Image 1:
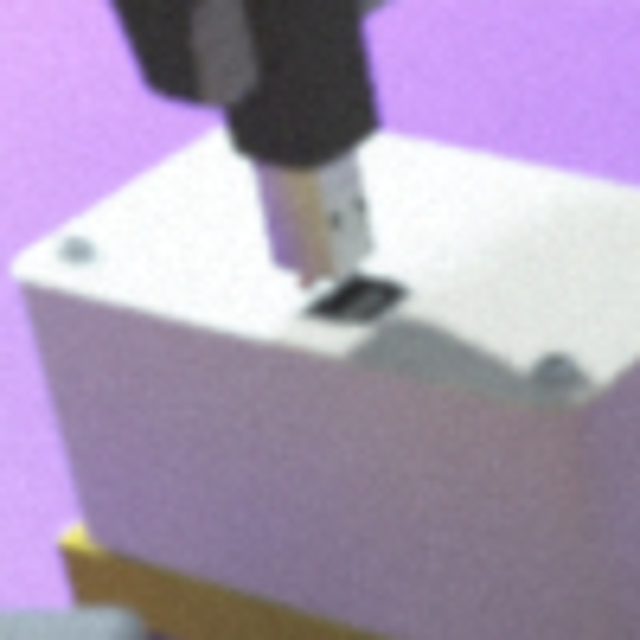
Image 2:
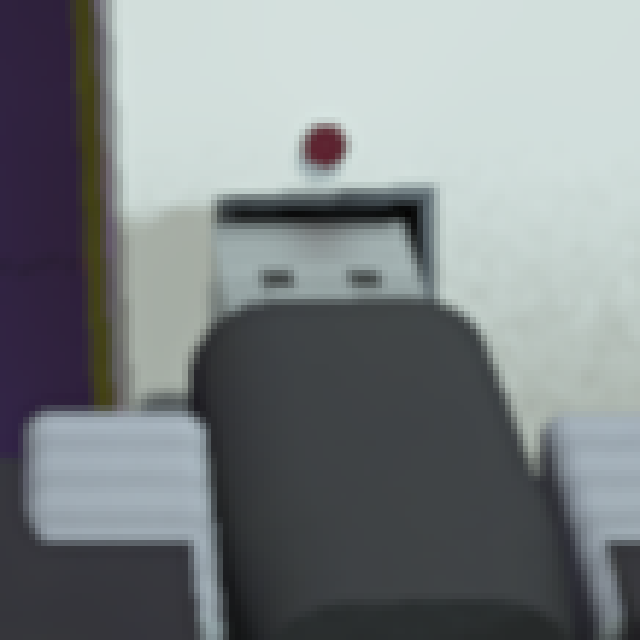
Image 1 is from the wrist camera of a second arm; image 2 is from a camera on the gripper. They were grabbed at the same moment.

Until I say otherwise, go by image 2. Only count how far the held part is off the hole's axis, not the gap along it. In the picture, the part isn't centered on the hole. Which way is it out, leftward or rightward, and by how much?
Leftward, 1.2 mm

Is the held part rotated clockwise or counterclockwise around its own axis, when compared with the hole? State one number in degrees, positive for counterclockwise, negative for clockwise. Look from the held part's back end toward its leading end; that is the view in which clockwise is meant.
-3

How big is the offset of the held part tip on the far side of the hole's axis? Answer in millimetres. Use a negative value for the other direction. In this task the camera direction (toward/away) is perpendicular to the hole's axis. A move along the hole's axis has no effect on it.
-1.5

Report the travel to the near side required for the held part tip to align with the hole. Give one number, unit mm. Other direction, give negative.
-1.5

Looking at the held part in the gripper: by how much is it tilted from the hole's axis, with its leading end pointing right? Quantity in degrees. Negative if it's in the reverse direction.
-1

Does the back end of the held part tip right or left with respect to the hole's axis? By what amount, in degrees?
right, 1°
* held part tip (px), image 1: [329, 261]
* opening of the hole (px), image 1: [358, 300]
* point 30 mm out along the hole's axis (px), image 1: [298, 0]
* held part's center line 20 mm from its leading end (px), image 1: [291, 59]
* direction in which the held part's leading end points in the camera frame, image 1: [0.10, 0.84, 0.54]
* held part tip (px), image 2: [303, 302]
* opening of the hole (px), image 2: [327, 283]
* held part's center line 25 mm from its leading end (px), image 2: [377, 595]
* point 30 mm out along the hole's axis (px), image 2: [403, 633]
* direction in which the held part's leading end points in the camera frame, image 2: [-0.04, -0.44, 0.90]
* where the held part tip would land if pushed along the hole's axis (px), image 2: [294, 258]
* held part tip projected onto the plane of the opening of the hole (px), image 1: [338, 304]
